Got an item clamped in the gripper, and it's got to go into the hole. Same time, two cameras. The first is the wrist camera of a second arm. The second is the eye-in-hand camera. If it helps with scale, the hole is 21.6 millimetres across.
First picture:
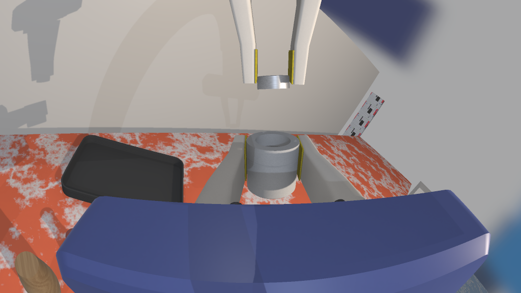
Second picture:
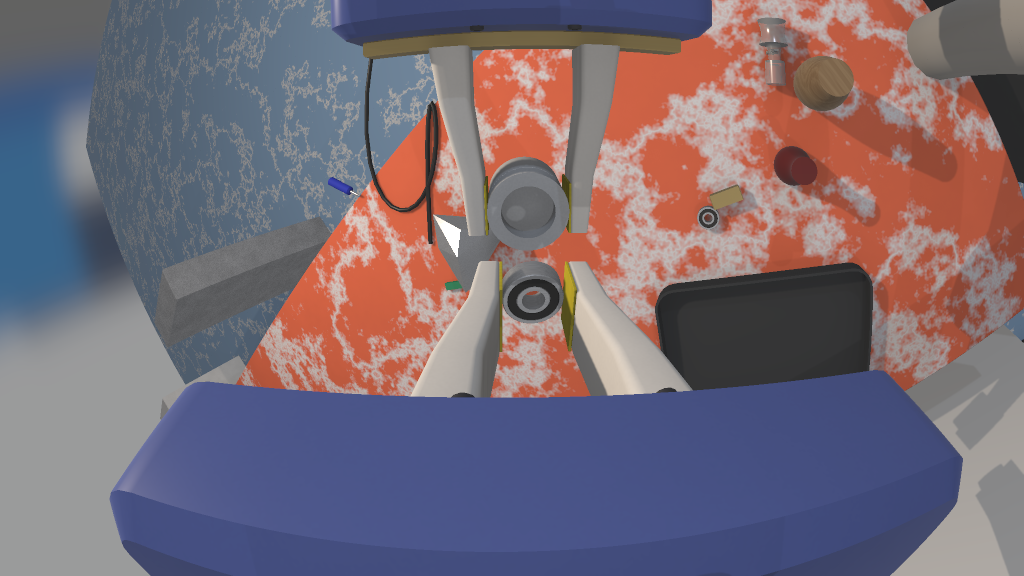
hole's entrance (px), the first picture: [273, 140]
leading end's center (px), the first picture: [273, 88]
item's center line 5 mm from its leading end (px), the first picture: [273, 81]
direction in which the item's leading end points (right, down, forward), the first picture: [0.05, 0.97, 0.25]
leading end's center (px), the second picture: [530, 286]
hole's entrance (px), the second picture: [528, 212]
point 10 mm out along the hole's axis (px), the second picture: [529, 221]
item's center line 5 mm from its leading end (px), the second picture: [532, 294]
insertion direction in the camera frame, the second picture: [-0.02, -0.47, 0.88]
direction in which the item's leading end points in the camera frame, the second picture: [-0.08, -0.59, 0.80]
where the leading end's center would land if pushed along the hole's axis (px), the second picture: [526, 253]
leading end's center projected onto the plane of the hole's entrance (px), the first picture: [272, 130]
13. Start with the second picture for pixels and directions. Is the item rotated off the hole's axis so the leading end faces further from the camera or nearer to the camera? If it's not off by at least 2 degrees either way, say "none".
nearer
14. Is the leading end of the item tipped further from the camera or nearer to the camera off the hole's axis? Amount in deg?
9 degrees nearer
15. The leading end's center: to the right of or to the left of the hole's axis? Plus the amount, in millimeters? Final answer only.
3.2 mm left
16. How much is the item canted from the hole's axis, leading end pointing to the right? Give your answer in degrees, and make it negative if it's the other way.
-2
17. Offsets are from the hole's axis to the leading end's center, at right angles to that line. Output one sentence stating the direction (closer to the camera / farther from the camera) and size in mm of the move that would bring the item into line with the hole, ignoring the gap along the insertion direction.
Move it 17.2 mm closer to the camera.
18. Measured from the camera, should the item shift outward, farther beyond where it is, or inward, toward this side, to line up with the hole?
Inward
